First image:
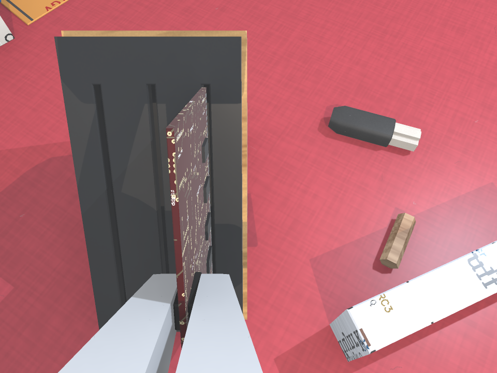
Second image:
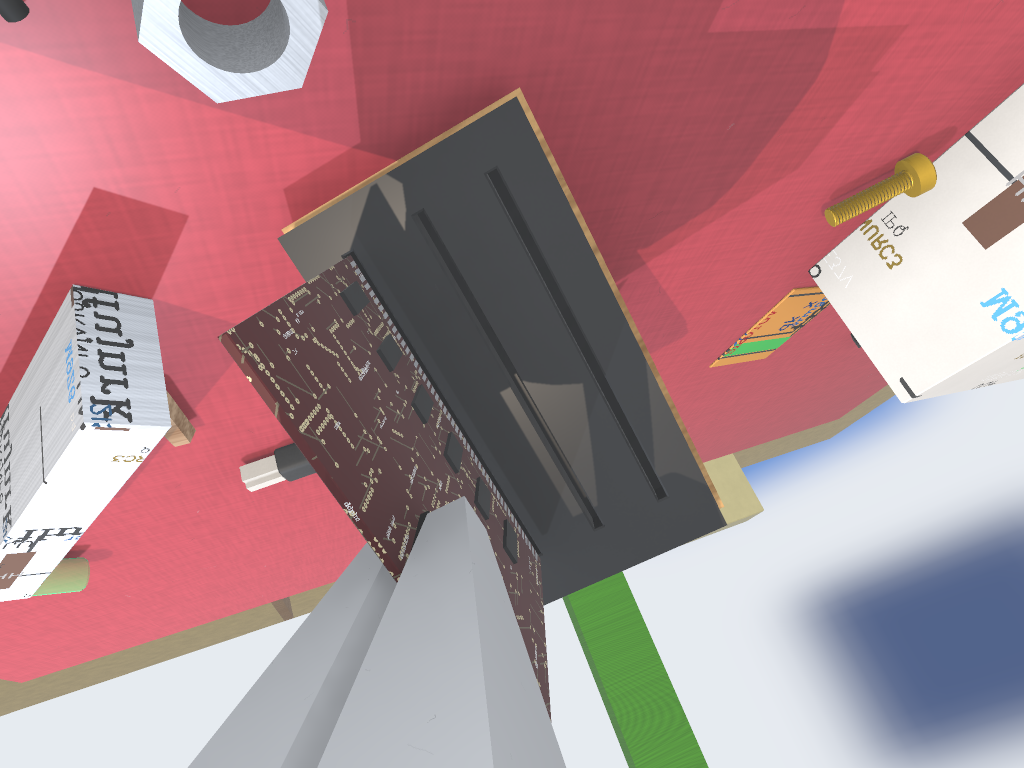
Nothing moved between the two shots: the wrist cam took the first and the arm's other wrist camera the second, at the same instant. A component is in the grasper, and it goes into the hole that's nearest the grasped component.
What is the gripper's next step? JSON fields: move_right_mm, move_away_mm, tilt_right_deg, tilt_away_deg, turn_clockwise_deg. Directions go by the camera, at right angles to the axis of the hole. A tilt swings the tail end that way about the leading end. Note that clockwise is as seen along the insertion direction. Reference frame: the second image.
{"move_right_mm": -0.2, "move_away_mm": 0.2, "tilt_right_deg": 0, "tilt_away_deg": 0, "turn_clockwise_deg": 0}
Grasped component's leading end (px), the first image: (208, 212)
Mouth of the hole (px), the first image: (209, 209)
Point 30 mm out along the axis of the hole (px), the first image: (201, 245)
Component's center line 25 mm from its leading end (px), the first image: (201, 242)
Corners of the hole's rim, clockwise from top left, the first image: (202, 89), (209, 89), (216, 308), (210, 308)
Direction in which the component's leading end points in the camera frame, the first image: [0.00, -0.35, 0.94]
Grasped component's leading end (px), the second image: (451, 421)
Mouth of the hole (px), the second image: (451, 418)
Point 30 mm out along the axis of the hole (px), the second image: (438, 473)
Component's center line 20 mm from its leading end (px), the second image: (443, 456)
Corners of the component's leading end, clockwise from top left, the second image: (351, 267), (356, 264), (536, 551), (531, 554)
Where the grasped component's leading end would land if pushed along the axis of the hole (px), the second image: (452, 418)
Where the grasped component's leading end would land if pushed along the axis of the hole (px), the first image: (209, 209)
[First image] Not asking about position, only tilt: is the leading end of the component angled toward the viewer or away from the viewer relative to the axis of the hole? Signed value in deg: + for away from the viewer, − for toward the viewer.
0
